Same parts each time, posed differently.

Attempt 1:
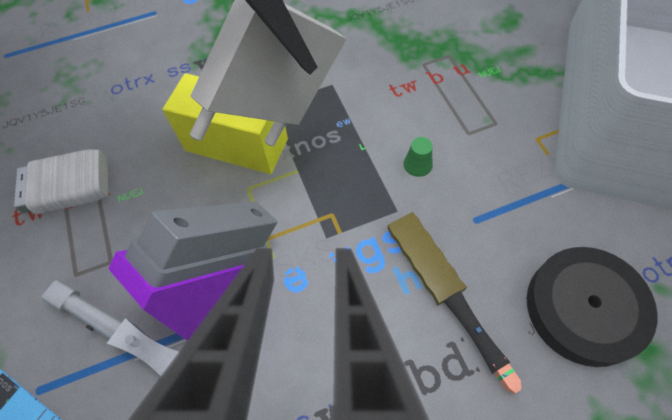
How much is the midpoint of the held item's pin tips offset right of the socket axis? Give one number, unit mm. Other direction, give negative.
-9.5

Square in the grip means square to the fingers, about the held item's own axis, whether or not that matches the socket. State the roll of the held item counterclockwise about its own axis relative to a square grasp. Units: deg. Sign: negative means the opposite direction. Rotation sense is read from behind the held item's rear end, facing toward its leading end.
13

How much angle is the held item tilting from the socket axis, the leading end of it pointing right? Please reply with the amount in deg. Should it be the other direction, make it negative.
0

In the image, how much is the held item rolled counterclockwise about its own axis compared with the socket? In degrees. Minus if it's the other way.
-1

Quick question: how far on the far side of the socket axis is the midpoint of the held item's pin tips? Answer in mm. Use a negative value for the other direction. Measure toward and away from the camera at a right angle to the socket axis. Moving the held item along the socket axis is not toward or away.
14.0
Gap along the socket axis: 27.0 mm

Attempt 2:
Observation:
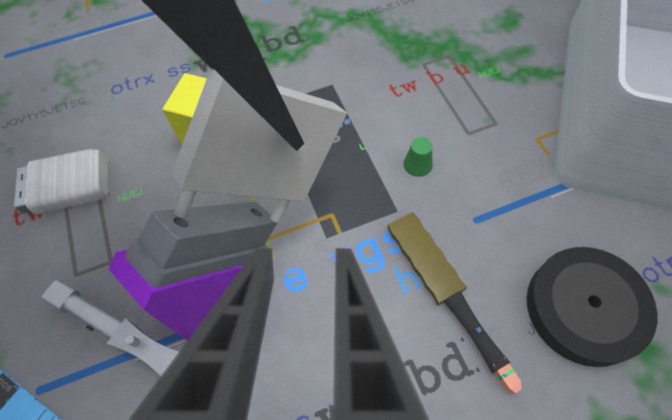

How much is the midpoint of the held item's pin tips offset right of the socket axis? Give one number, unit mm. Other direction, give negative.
3.3

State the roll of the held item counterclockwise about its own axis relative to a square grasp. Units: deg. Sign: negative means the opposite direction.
-15

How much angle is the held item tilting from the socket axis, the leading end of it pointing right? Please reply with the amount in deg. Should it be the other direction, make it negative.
5

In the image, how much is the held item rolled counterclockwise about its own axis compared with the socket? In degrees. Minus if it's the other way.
-17

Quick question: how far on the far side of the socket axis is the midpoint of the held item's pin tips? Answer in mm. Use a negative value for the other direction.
-1.4
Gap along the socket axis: 2.0 mm

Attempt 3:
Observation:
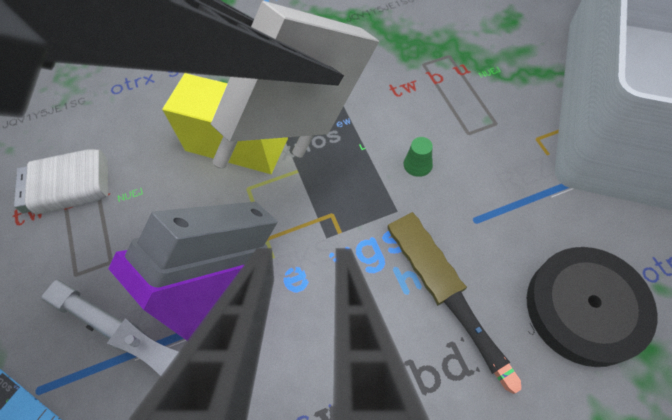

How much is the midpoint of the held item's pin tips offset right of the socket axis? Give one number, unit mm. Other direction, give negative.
2.7

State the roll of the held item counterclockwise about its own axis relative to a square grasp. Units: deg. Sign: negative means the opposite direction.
0

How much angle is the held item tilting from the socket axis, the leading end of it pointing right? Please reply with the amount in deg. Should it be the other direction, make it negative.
2

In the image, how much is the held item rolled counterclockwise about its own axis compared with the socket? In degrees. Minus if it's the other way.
0

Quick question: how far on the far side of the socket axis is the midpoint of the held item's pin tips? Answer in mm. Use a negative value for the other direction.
-1.8
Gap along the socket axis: 30.7 mm

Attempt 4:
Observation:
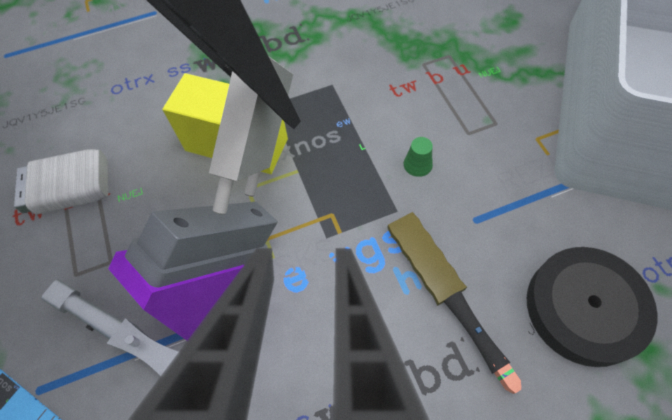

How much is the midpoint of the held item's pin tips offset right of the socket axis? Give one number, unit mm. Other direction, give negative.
2.0

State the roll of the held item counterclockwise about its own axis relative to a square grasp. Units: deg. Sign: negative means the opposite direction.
25

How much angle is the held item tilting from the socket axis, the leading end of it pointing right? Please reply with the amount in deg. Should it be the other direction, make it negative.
14

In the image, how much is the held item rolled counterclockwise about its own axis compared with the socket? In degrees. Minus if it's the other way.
25

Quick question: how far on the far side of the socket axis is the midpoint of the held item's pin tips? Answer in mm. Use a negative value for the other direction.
-1.4
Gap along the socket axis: 9.0 mm

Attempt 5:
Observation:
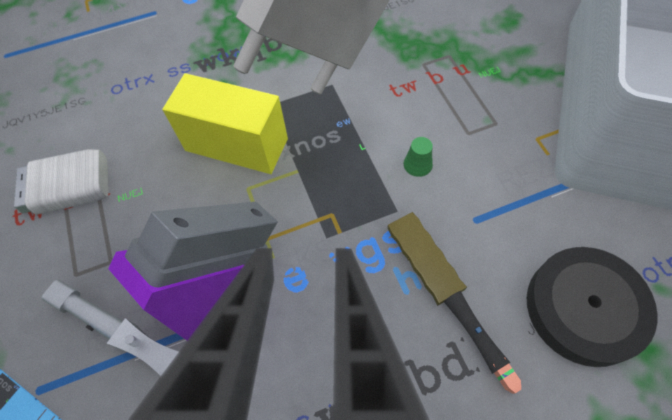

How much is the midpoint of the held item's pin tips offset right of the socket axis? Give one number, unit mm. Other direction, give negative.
-4.1

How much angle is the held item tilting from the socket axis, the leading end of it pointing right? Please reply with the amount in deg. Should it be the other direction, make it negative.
0

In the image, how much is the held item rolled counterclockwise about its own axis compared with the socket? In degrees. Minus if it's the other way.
-1

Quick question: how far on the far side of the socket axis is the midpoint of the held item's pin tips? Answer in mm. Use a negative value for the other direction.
-6.7
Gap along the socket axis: 61.5 mm

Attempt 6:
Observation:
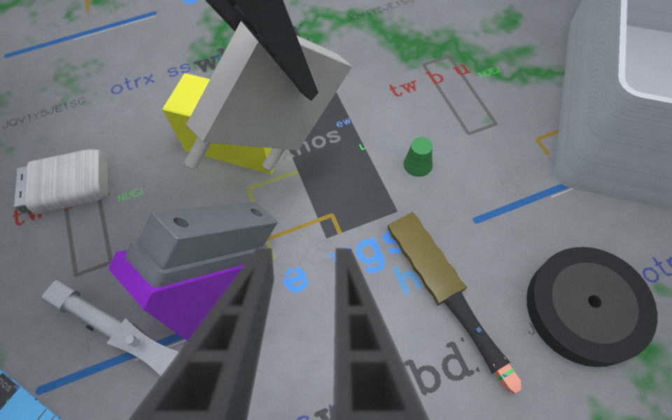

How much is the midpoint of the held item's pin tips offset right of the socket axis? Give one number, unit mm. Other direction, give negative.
-5.9

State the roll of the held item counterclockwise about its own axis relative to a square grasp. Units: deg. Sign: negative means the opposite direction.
0

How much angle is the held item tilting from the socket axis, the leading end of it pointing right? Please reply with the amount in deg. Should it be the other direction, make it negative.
-3

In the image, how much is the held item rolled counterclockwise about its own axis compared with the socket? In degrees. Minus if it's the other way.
-1

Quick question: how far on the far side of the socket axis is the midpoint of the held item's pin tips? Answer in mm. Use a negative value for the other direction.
3.8
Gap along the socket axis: 20.0 mm

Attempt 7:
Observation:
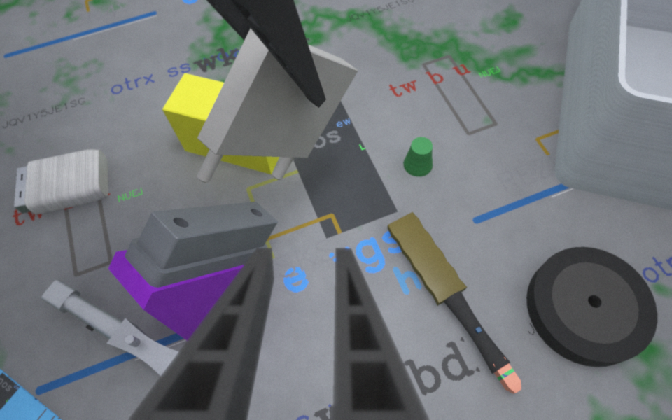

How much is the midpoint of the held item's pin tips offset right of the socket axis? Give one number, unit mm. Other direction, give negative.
0.0

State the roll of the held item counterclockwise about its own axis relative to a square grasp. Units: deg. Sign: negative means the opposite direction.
0

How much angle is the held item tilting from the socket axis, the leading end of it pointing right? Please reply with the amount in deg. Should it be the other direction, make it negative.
0

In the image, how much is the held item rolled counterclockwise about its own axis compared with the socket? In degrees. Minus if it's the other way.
0

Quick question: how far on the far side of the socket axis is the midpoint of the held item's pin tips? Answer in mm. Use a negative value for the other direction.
0.0
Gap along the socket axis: 19.5 mm
